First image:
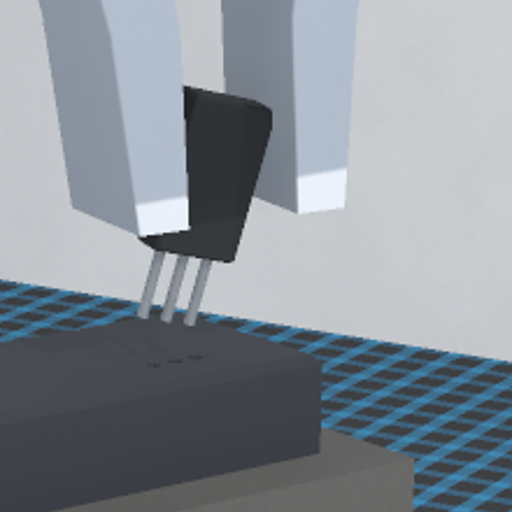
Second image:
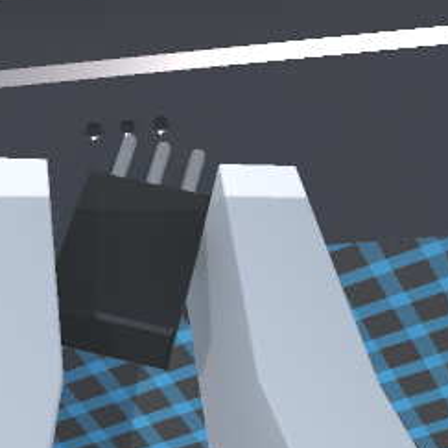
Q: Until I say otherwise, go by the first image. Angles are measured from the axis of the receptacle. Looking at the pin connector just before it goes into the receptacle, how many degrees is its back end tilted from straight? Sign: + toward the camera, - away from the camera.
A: -2°
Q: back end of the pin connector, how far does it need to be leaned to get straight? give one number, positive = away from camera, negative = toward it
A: -2°
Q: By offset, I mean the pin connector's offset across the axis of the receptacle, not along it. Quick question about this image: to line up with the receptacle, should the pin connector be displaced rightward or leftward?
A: It should be displaced rightward.
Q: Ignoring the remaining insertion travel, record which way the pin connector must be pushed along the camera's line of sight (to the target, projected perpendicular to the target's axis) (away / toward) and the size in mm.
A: Away, 3.1 mm
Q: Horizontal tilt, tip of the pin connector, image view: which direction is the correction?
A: Right
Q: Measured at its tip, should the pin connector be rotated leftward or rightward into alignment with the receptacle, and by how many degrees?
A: Rightward, 14°
